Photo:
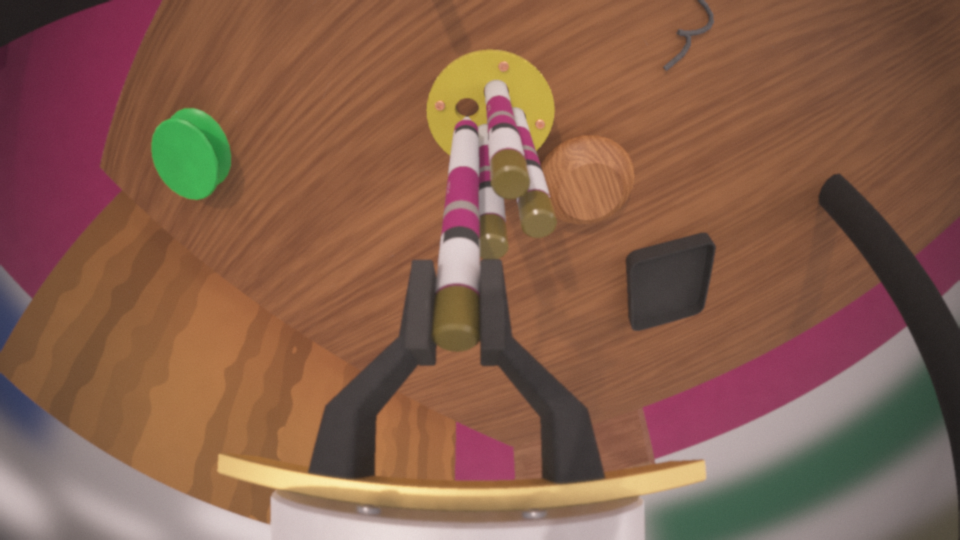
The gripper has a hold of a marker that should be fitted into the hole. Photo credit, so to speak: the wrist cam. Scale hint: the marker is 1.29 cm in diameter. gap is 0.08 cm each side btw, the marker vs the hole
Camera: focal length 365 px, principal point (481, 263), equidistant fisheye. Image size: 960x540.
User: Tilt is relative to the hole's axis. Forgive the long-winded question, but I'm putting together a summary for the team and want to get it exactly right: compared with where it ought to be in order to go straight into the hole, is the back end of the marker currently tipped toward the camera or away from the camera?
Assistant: Away
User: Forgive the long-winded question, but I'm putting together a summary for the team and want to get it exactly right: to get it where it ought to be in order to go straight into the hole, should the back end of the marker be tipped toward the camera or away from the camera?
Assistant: Toward
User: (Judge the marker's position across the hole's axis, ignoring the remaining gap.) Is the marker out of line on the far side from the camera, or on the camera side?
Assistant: On the far side from the camera, 2.3 mm.
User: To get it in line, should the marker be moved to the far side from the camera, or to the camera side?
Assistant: To the camera side, 2.3 mm.
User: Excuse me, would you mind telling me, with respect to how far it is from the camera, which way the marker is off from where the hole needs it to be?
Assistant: Too far from the camera
